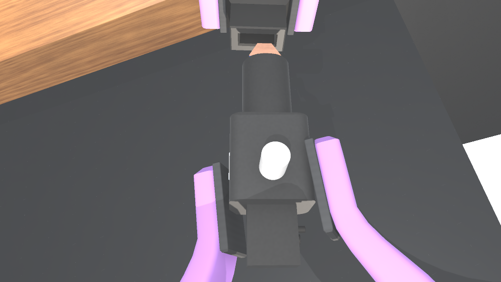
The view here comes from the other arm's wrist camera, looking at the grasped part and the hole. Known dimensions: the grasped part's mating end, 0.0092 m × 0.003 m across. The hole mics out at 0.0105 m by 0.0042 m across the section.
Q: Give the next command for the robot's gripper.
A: Move the grasped part 2.1 mm left and 1.7 mm to the near side. Then slide it straight in.
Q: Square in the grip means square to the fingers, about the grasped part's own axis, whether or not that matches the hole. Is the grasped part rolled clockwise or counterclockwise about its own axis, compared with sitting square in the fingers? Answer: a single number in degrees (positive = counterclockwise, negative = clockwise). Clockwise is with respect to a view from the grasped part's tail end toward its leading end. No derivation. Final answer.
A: -22
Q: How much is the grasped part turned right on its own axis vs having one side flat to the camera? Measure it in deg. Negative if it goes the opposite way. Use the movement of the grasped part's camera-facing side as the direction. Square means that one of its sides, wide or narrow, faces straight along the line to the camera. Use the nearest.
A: 6
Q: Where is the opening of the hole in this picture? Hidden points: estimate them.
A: (257, 40)
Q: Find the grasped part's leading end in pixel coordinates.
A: (264, 44)
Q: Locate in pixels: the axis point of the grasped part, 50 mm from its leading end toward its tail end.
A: (270, 209)
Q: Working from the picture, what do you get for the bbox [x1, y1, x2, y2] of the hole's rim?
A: [239, 34, 275, 45]
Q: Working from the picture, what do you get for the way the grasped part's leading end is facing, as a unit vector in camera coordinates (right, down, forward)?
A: [-0.01, -0.90, 0.43]
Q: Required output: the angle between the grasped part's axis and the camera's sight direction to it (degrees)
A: 50°
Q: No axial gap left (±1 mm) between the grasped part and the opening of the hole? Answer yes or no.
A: Yes
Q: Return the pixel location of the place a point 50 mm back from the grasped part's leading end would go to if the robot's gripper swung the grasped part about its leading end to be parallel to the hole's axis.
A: (264, 207)
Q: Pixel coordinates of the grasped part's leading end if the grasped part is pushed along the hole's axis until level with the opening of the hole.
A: (264, 44)
